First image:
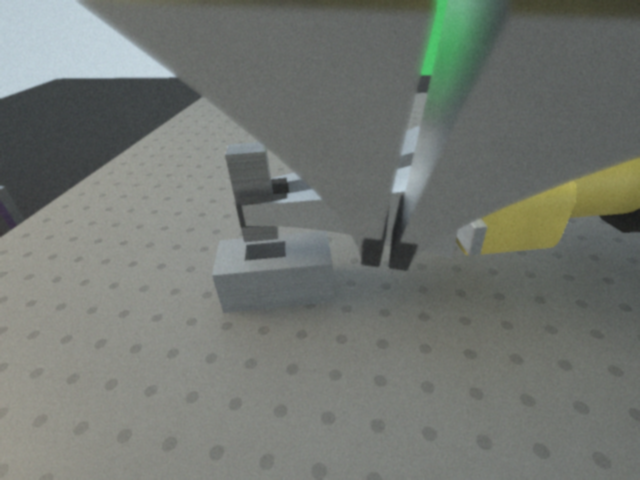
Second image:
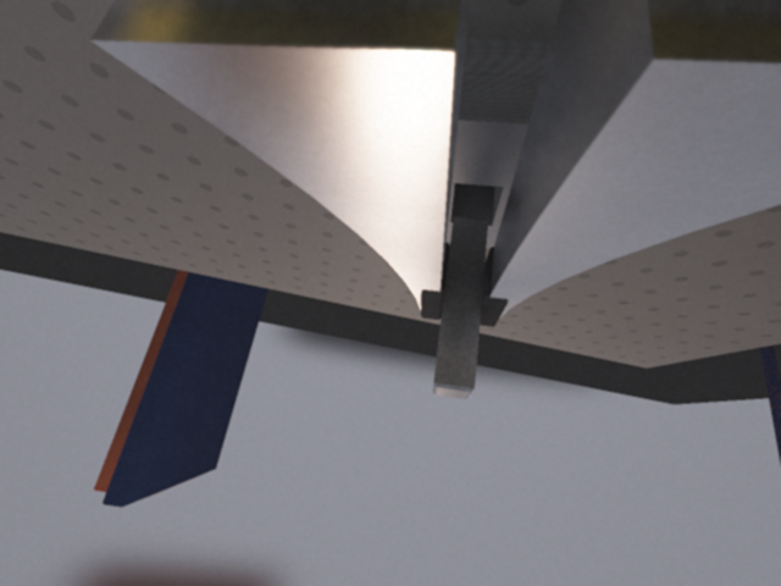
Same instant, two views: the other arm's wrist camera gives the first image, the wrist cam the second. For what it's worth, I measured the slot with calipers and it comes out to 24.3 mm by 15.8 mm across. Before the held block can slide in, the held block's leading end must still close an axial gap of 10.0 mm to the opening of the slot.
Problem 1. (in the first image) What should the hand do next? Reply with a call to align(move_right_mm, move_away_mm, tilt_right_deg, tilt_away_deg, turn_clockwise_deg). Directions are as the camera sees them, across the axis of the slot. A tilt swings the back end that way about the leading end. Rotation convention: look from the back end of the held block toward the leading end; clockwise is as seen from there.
align(0.7, -1.4, 0, 0, 0)
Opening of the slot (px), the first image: (265, 250)
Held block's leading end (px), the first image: (261, 236)
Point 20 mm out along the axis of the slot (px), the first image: (260, 223)
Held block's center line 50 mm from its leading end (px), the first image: (247, 157)
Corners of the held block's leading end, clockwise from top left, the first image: (247, 233), (276, 230), (276, 239), (246, 242)
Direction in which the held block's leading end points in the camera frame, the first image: [0.05, 0.80, 0.60]
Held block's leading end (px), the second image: (468, 231)
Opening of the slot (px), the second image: (474, 206)
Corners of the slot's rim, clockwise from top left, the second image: (454, 182), (503, 186), (492, 226), (450, 222)
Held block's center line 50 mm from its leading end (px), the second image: (453, 374)
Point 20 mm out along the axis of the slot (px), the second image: (469, 256)
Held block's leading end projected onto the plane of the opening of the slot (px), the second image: (470, 207)
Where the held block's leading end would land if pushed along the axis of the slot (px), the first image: (264, 249)
